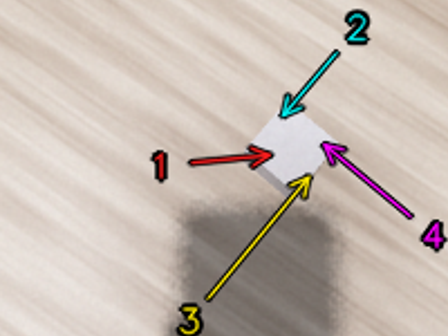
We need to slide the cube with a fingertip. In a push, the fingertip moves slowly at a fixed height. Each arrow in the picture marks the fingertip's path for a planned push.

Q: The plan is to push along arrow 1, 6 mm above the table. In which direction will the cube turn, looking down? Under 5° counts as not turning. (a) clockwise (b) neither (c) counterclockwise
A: b
